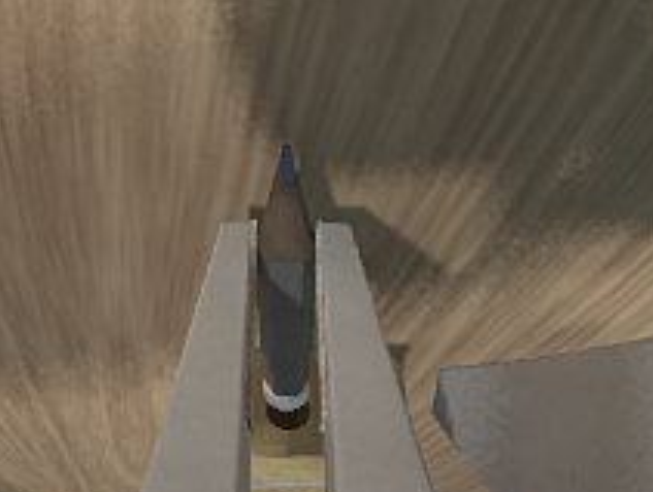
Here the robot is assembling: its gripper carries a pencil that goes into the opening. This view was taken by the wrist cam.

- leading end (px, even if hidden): [286, 391]
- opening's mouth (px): [288, 410]
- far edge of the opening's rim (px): [285, 390]
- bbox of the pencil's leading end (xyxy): [268, 376, 304, 407]
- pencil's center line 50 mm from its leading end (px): [286, 289]
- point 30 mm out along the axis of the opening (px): [283, 375]
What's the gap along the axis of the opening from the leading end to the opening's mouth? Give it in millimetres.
Unclear at this size: probably 12 to 32 mm. A closer look would settle it.
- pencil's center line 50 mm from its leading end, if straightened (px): [277, 310]
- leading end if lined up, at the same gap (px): [285, 392]
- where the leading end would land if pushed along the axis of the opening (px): [288, 410]
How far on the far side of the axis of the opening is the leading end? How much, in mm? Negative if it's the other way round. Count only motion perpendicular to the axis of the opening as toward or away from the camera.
0
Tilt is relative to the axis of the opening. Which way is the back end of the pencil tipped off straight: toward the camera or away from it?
The back end is tipped away from the camera.
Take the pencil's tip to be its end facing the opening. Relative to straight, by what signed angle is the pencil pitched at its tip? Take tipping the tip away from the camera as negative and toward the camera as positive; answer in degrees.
+4.7°
